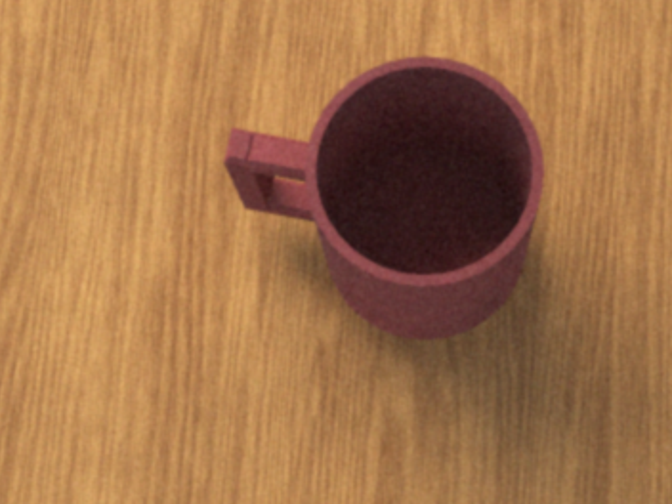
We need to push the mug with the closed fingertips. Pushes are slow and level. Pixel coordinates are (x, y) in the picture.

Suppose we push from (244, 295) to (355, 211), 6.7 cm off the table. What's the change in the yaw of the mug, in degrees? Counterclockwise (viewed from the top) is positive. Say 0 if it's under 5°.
0
